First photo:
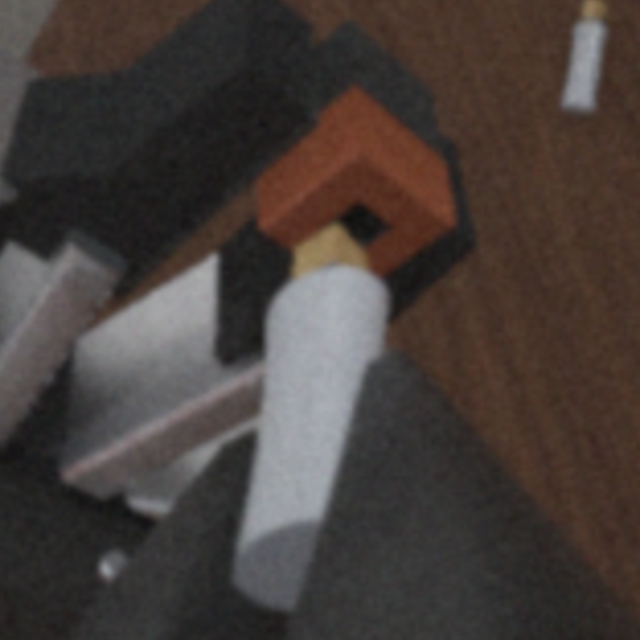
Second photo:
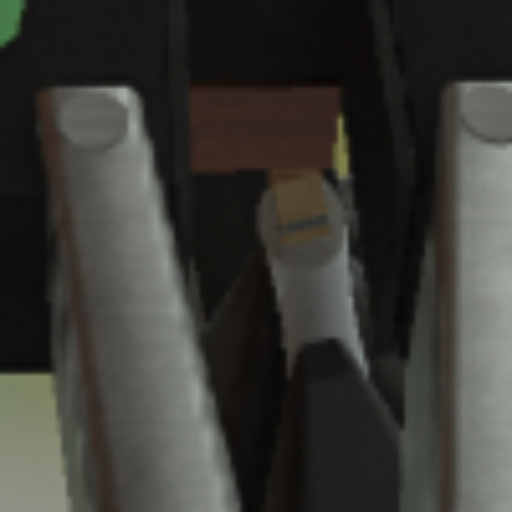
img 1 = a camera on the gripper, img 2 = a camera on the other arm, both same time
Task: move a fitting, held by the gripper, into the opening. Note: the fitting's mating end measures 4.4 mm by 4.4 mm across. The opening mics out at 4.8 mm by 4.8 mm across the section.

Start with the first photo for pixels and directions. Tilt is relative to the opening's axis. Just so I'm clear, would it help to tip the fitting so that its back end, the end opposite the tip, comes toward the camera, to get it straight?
No

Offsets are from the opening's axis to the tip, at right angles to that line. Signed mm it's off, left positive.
2.4 mm

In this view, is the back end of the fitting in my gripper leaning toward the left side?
Yes

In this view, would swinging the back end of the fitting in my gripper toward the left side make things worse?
Yes

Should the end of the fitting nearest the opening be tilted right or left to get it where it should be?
left

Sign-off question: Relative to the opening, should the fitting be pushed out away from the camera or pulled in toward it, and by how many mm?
Out away from the camera, 3.2 mm

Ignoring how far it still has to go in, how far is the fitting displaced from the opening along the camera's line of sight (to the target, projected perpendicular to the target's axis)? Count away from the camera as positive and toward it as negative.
-3.2 mm
